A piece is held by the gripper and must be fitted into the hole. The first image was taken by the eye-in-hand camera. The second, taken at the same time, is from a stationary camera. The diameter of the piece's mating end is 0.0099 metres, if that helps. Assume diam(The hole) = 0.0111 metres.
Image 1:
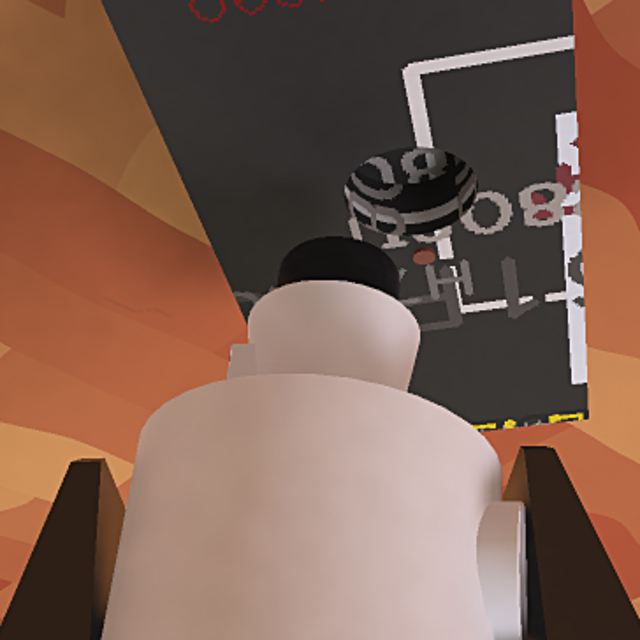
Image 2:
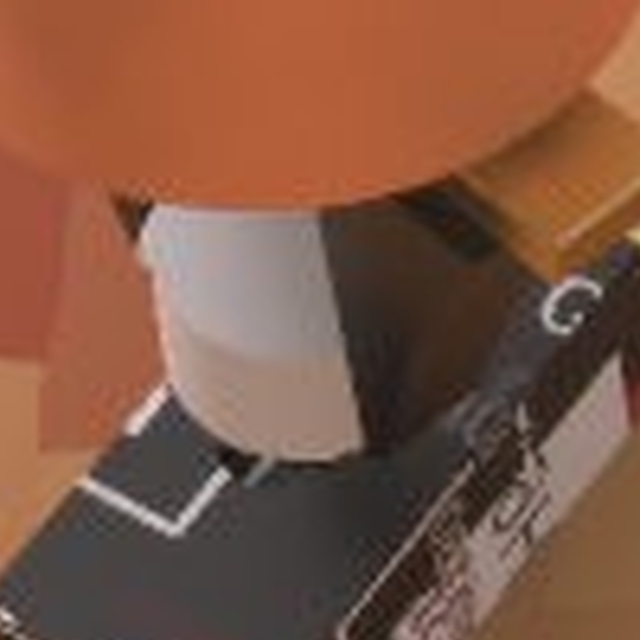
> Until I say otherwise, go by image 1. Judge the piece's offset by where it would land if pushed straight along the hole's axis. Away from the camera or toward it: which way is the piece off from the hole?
away
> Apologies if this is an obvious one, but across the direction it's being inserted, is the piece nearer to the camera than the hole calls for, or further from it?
further
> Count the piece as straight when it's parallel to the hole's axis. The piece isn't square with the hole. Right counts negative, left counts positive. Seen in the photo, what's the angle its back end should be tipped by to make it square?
-6°
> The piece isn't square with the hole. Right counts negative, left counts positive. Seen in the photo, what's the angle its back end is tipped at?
6°
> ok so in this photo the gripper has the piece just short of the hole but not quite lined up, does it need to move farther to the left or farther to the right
farther to the right
